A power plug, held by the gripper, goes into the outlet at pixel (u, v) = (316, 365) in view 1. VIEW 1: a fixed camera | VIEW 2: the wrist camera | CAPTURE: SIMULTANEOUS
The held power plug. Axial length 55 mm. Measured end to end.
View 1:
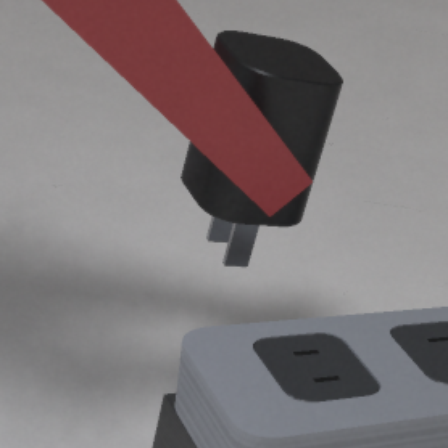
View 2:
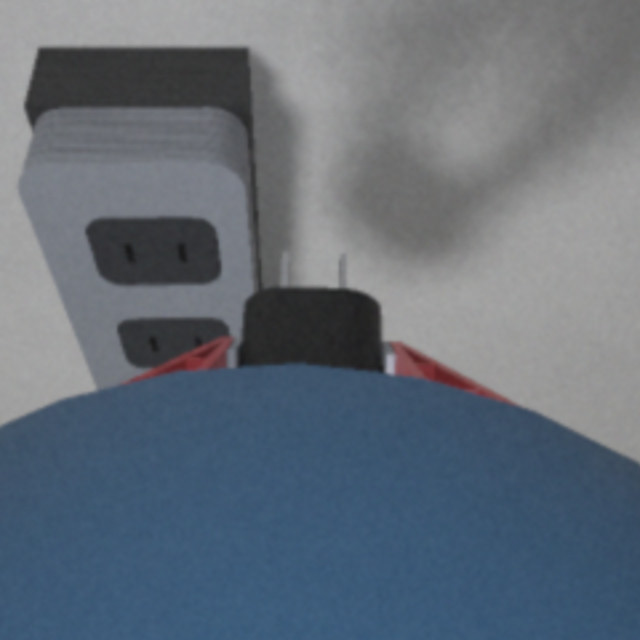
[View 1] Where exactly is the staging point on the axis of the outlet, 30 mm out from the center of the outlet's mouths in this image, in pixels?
[334, 258]

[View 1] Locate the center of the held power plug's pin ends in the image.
[226, 253]

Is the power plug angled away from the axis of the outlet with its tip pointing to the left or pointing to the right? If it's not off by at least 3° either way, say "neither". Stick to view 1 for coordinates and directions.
left

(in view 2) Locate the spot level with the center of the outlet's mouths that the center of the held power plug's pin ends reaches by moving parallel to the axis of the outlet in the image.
[312, 220]

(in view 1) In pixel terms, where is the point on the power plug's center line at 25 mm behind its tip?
[250, 167]

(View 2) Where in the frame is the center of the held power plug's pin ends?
[314, 259]

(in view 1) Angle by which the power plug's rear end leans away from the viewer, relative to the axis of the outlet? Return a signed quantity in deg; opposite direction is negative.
0

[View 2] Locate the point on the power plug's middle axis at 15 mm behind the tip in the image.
[312, 316]

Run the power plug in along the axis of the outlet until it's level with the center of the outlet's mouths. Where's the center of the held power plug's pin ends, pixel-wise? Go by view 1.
[221, 295]

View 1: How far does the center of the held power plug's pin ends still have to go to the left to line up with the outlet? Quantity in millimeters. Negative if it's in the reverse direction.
-26

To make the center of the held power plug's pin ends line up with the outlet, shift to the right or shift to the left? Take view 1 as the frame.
right

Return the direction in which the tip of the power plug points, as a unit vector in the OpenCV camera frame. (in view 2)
[0.02, -0.86, 0.51]

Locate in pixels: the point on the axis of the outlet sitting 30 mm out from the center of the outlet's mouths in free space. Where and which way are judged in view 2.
[142, 353]

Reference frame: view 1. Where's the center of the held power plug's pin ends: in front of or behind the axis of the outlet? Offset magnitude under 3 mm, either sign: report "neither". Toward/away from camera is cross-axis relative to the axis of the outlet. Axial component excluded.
behind

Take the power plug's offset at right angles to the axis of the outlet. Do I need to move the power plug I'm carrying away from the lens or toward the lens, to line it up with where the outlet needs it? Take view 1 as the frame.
I need to move it toward the lens.

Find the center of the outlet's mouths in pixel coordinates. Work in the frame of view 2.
[156, 253]
